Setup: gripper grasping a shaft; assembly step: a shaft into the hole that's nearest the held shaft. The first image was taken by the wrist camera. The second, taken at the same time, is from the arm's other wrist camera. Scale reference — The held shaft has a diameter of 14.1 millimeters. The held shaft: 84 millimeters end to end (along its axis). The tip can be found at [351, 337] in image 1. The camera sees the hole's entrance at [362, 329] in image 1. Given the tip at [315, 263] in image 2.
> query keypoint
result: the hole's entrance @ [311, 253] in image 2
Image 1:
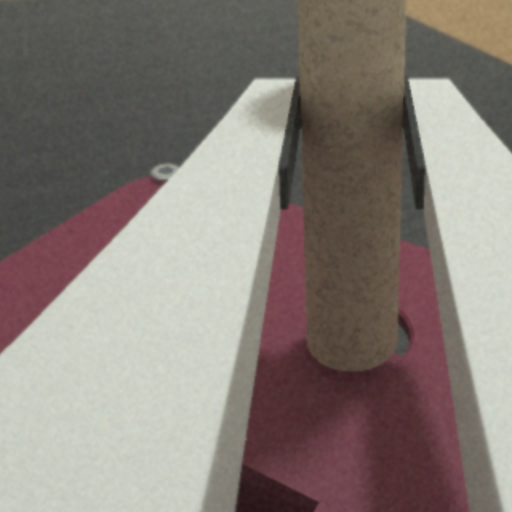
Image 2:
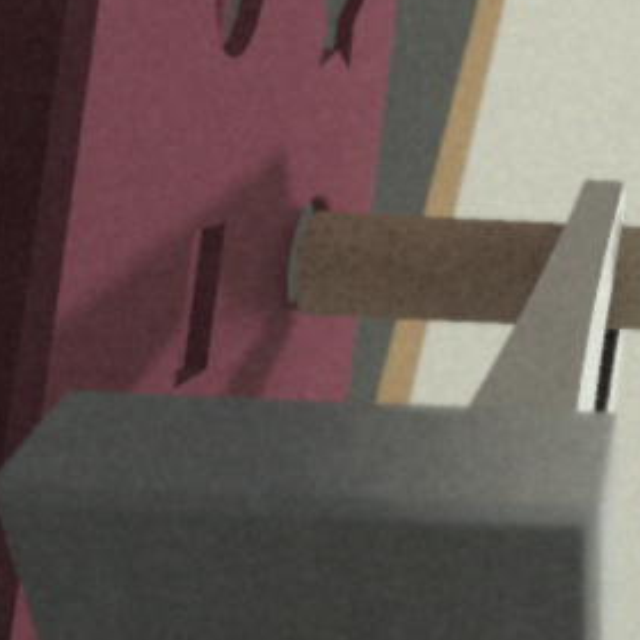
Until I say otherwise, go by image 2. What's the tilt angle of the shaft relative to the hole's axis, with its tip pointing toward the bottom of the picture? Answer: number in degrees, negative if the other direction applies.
3
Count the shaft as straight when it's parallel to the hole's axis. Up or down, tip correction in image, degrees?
Up 3°
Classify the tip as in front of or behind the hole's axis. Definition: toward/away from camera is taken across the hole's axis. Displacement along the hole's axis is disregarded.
In front
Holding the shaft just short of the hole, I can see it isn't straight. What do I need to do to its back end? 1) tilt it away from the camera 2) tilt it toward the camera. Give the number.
1
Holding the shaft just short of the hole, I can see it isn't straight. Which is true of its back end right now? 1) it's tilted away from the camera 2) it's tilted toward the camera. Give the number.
2
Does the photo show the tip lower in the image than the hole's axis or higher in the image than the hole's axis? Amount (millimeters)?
Lower, 1.3 mm
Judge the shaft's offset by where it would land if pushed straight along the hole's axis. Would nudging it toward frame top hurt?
No
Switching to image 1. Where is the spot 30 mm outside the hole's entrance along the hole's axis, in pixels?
[376, 165]
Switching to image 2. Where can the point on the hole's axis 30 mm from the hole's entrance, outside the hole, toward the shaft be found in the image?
[523, 273]
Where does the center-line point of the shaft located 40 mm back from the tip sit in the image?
[606, 276]
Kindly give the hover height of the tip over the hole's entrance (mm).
2.2 mm
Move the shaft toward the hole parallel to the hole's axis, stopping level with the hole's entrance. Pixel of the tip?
[298, 261]
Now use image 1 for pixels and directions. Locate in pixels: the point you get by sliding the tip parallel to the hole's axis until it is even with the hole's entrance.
[351, 349]
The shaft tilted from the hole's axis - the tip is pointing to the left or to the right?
Right
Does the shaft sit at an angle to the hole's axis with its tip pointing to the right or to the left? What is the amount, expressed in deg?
Right, 4°
